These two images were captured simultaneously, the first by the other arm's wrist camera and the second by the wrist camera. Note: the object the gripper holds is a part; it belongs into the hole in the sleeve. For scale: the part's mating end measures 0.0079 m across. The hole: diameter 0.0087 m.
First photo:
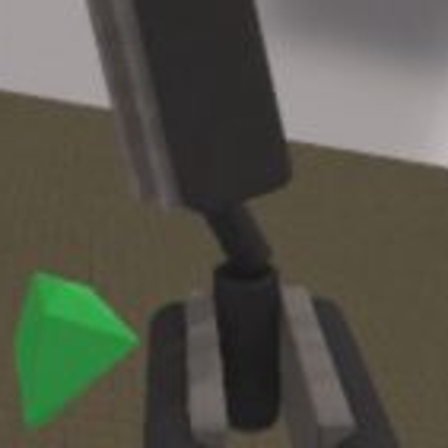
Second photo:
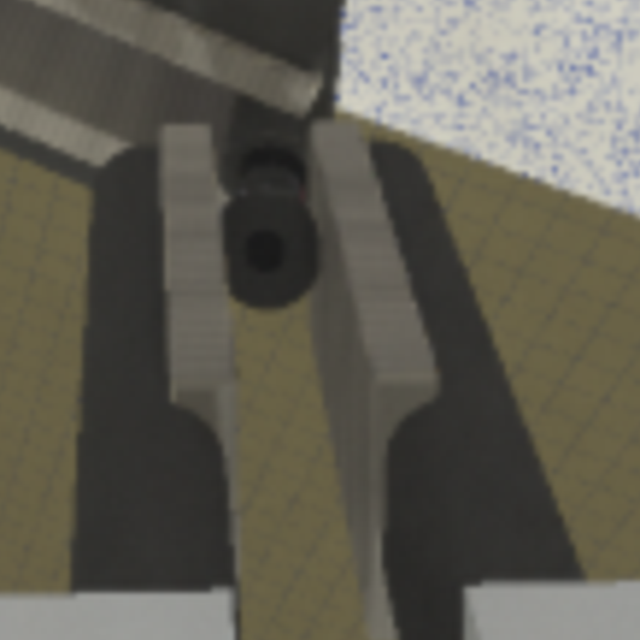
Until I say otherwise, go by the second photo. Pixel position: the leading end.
(270, 201)

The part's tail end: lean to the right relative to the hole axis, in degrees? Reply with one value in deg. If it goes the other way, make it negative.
1

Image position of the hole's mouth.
(272, 180)

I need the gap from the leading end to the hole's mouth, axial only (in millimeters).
2 mm

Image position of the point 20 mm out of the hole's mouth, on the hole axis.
(252, 303)

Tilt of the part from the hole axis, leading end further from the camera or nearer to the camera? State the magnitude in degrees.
further, 27°

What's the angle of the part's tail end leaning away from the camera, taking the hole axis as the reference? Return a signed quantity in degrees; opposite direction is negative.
-27

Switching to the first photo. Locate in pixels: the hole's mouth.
(245, 270)

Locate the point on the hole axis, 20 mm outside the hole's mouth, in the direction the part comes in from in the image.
(243, 163)

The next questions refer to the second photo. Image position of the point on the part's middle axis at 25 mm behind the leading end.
(265, 250)

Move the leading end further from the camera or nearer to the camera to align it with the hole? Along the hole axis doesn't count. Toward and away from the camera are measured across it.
nearer

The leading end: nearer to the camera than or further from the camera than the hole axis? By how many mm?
further, 1 mm

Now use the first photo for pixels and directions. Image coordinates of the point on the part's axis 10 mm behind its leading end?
(227, 215)

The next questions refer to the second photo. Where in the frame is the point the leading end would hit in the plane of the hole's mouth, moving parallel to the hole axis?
(271, 191)

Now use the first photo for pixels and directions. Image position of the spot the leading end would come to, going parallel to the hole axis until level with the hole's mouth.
(253, 269)

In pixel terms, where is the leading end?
(252, 259)

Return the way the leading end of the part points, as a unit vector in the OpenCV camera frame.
[0.47, 0.83, 0.29]
